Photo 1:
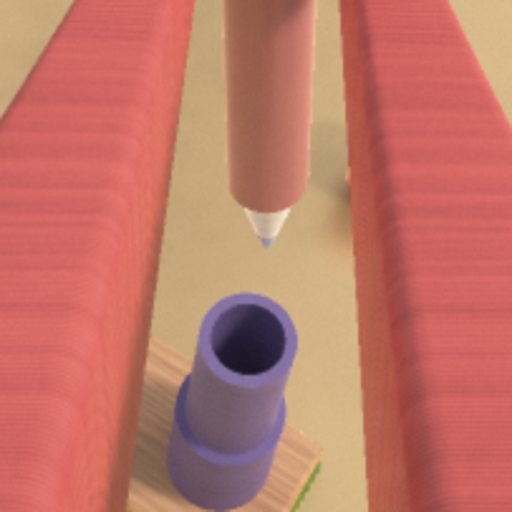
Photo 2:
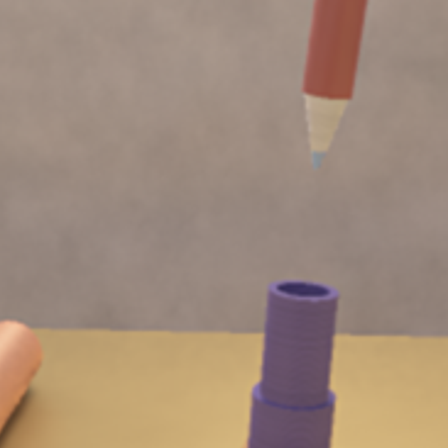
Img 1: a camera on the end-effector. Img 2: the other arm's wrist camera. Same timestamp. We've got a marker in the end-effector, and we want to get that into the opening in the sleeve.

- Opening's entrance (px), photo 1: (248, 338)
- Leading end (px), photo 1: (266, 244)
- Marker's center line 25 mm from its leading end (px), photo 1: (267, 157)
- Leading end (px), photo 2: (315, 168)
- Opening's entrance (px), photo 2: (303, 289)
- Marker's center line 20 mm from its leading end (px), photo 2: (327, 92)
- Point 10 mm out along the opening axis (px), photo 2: (306, 253)
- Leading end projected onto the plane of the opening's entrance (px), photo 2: (304, 290)
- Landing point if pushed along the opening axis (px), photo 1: (244, 338)

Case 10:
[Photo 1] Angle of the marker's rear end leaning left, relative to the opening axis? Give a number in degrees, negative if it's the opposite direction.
7.1

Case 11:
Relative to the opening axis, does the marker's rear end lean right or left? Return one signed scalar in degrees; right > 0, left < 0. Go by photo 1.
-7.1

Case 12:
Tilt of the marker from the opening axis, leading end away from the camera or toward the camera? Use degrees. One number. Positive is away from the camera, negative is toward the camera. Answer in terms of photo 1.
1.6

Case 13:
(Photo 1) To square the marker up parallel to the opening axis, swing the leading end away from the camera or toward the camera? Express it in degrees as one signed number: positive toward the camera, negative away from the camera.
1.6

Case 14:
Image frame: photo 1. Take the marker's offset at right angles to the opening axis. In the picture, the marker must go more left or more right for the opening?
More right

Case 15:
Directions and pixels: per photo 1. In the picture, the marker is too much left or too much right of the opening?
Too much left

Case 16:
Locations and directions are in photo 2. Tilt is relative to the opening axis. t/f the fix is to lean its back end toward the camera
false

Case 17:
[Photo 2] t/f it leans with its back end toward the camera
true
